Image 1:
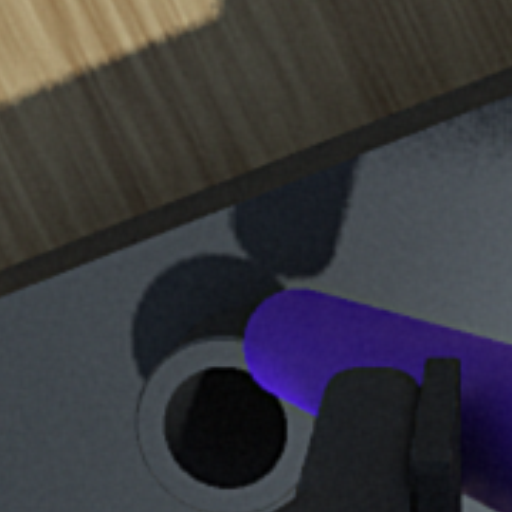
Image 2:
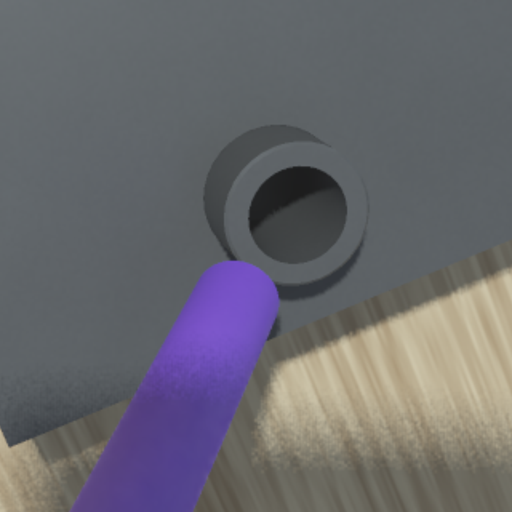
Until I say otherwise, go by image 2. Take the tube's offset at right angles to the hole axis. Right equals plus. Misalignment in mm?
-7.8 mm

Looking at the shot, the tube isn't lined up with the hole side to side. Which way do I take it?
Right

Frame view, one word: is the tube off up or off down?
down

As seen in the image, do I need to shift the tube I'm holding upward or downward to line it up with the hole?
upward

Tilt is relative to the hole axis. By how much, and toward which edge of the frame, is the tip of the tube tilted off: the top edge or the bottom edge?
10° toward the top edge

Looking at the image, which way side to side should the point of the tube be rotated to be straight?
Left

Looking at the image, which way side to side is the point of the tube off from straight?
Right
